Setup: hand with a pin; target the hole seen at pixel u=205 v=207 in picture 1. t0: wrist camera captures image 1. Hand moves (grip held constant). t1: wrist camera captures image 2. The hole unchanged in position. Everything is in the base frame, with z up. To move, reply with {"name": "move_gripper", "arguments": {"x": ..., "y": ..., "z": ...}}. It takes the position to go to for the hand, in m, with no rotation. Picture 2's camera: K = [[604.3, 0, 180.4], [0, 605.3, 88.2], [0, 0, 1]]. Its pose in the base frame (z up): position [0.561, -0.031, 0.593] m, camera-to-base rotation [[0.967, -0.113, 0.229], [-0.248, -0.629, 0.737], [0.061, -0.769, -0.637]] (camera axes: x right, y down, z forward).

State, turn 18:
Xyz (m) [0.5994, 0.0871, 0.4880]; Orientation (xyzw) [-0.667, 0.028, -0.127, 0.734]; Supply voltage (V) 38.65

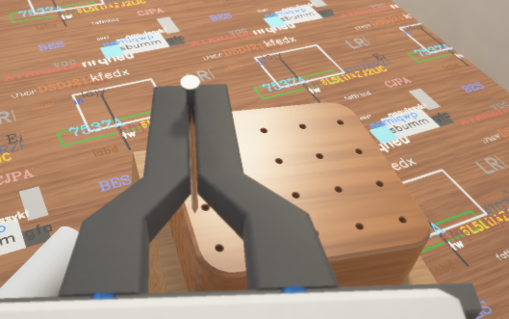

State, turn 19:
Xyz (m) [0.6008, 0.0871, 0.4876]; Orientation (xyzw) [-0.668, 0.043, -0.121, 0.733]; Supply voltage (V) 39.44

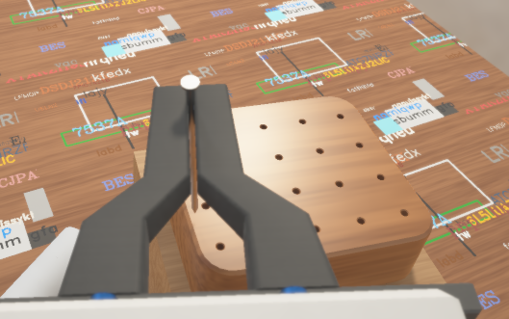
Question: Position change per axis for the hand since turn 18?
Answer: [0.0014, 0.0000, -0.0004]

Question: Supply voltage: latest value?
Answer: 39.44 V

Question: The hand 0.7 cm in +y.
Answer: {"name": "move_gripper", "arguments": {"x": 0.6008, "y": 0.0941, "z": 0.4876}}
